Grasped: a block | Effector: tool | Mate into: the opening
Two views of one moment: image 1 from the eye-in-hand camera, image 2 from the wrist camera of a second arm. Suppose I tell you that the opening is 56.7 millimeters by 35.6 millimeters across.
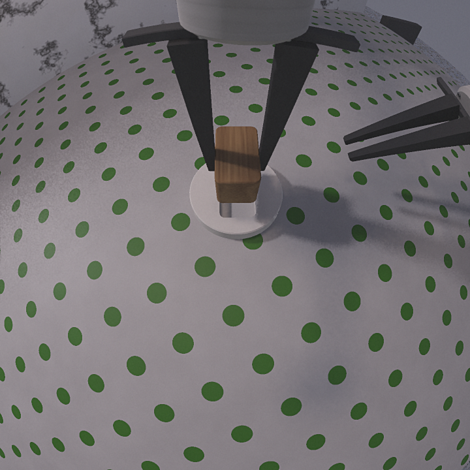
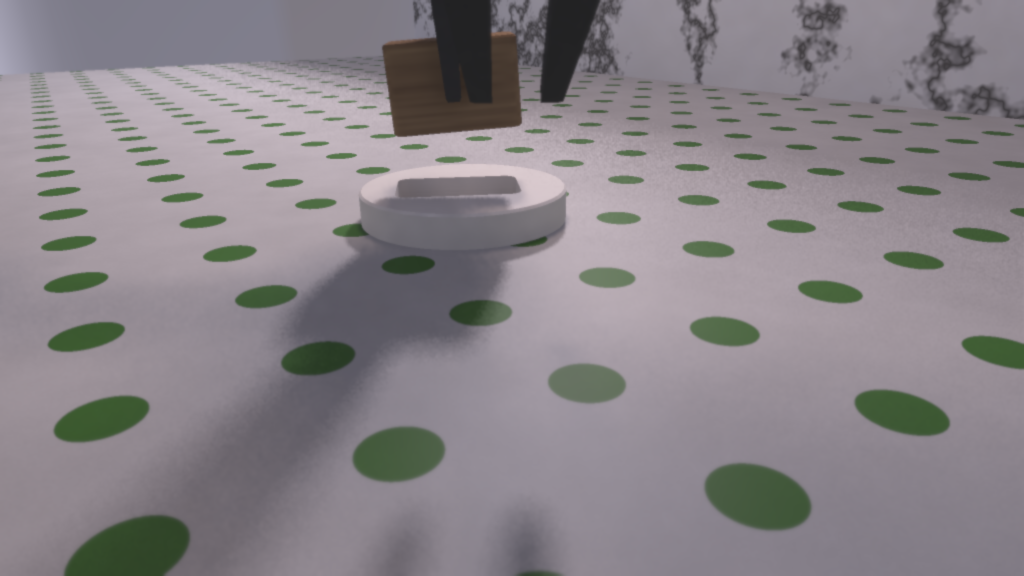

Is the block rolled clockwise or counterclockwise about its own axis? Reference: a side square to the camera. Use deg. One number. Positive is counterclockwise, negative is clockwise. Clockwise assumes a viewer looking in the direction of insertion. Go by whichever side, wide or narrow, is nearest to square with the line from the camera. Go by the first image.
4
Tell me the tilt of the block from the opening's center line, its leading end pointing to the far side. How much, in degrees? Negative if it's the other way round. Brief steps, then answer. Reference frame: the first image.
If it were straight, the block would be seen about 34° from end-on
It's seen about 30° from end-on
Its tail end leans 34 - 30 = 4° to the near side, so its leading end points to the far side
Answer: 4
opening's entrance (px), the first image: [236, 191]
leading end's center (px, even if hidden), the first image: [236, 175]
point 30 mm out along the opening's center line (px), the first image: [237, 175]
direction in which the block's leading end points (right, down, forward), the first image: [-0.02, 0.28, 0.96]
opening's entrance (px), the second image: [457, 185]
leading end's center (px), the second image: [458, 125]
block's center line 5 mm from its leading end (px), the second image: [457, 114]
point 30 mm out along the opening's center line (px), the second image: [455, 120]
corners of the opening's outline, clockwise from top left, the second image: [398, 179], [514, 175], [522, 193], [394, 198]
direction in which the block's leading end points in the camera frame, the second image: [0.08, 0.92, 0.39]
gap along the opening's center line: 27.4 mm
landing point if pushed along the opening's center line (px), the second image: [460, 185]
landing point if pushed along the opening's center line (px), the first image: [235, 190]
